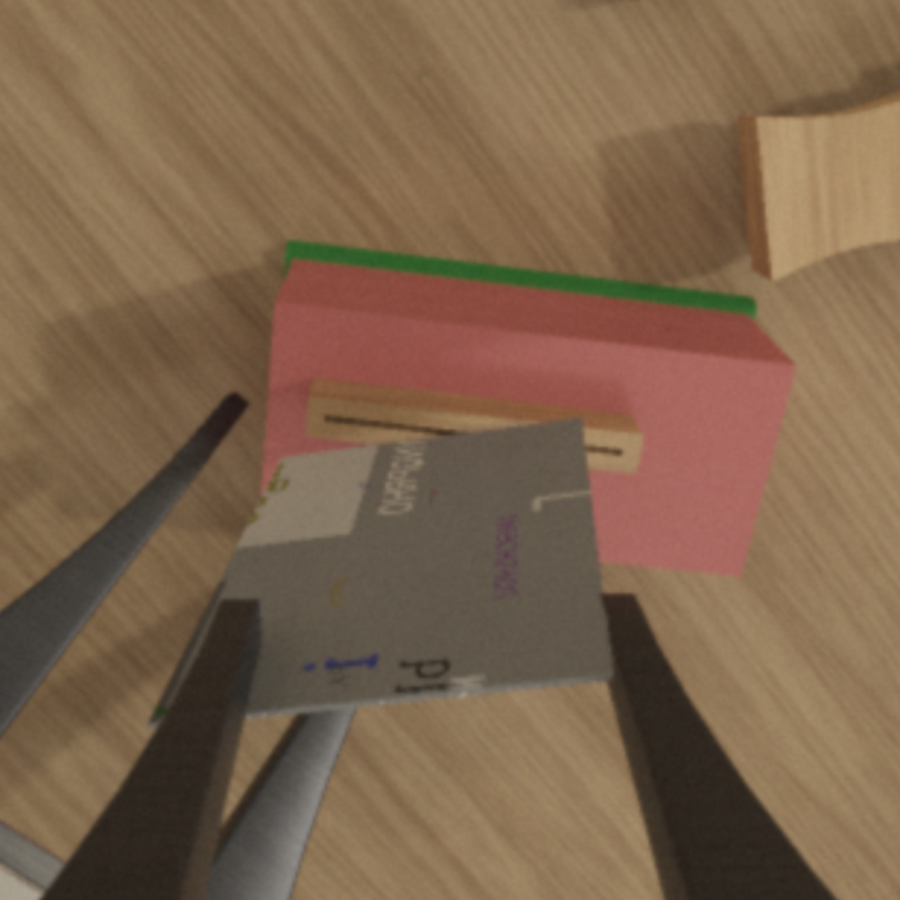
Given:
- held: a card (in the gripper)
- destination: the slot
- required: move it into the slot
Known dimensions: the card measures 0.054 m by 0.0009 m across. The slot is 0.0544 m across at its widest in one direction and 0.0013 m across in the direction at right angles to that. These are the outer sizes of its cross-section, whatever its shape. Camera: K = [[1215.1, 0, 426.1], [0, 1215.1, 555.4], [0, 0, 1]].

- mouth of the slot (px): (474, 435)
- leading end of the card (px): (429, 439)
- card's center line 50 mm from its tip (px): (403, 563)
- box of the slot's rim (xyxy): [330, 415, 617, 455]
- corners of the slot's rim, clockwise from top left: (330, 415), (617, 448), (616, 455), (330, 422)
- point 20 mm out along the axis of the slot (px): (480, 477)
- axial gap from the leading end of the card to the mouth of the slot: 4 mm
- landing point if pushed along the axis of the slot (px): (429, 431)
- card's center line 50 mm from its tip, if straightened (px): (432, 564)
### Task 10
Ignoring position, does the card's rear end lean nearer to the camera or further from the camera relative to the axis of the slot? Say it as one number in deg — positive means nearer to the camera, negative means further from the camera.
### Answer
0.4
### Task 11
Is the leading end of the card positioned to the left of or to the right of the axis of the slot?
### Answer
left
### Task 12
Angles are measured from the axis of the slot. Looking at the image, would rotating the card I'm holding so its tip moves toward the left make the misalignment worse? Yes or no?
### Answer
No
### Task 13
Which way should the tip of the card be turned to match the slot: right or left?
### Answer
Left
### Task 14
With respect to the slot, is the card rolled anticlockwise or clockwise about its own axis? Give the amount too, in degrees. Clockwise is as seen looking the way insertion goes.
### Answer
anticlockwise, 16.7°
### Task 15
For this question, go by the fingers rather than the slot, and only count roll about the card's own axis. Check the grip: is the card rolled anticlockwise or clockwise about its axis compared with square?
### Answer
anticlockwise
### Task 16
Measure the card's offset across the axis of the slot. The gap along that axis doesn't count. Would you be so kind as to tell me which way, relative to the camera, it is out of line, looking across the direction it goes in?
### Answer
Toward the camera
